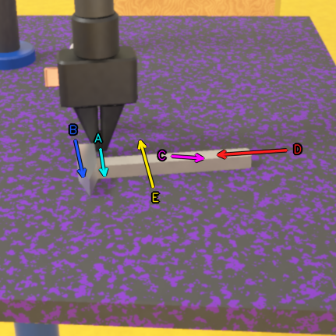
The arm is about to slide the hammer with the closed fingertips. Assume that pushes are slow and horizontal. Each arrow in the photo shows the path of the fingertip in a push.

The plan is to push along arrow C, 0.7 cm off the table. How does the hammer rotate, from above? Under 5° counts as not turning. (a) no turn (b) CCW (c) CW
a
